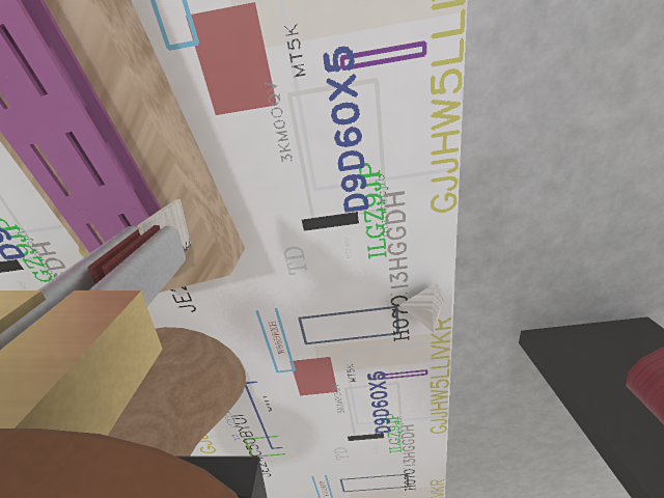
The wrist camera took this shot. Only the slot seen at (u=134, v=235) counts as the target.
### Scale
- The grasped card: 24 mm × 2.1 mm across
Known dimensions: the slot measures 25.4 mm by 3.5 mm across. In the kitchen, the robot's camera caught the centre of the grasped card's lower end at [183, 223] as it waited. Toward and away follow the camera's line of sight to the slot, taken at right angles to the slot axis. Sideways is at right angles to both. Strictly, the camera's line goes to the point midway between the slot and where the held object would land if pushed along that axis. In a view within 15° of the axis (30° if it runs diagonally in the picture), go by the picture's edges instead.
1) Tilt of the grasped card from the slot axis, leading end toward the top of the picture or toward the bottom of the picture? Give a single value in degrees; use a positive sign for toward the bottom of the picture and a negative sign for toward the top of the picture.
+1

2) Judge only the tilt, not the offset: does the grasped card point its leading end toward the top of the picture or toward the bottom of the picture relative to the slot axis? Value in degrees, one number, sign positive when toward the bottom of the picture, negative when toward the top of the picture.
+1

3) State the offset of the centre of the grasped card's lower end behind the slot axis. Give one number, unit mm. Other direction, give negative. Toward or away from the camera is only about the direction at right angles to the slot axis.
-33

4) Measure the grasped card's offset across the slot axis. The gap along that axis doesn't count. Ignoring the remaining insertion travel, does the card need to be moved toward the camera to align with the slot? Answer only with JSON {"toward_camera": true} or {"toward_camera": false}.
{"toward_camera": false}

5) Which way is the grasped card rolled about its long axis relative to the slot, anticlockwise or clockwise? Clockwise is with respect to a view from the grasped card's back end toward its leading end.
Clockwise

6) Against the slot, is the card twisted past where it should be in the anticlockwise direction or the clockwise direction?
clockwise
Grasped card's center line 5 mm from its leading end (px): [179, 227]
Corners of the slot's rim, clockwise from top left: [117, 215], [123, 213], [150, 255], [144, 256]
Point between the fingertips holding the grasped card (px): [157, 244]
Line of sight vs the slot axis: 41°
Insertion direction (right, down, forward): [0.00, -0.47, 0.88]
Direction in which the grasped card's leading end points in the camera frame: [0.00, -0.45, 0.89]

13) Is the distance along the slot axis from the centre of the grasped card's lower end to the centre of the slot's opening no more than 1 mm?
No
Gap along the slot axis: 9 mm
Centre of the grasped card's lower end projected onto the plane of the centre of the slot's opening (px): [191, 215]
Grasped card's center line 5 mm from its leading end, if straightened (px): [179, 227]
